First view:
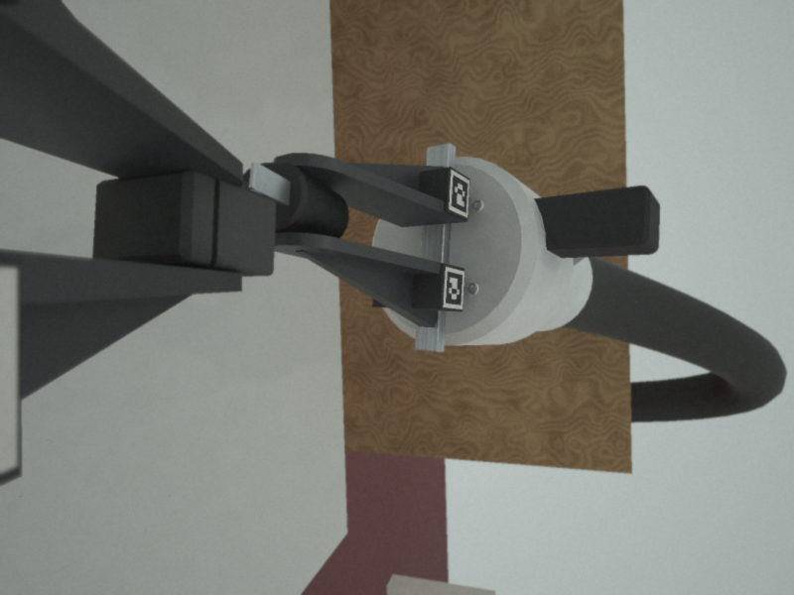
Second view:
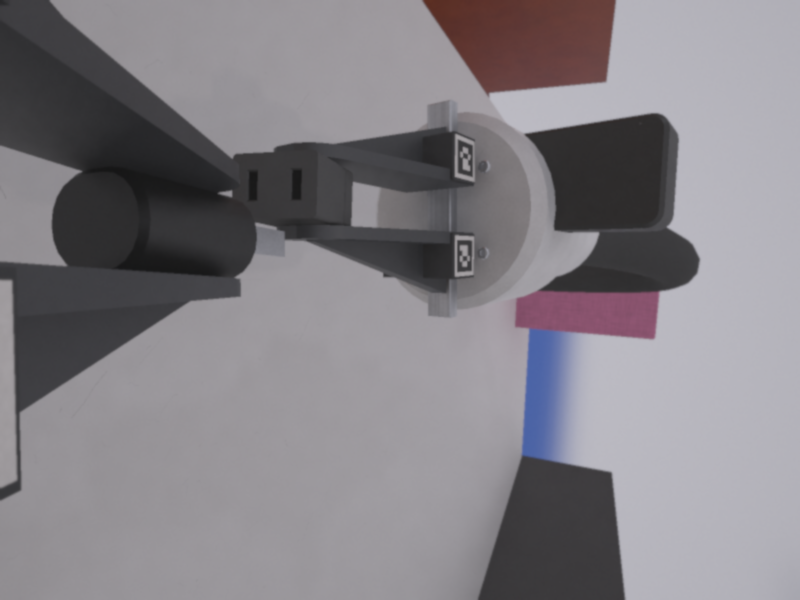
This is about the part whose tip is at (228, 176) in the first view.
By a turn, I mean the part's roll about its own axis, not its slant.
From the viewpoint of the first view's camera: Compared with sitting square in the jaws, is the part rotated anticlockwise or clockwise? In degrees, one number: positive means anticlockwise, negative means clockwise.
0
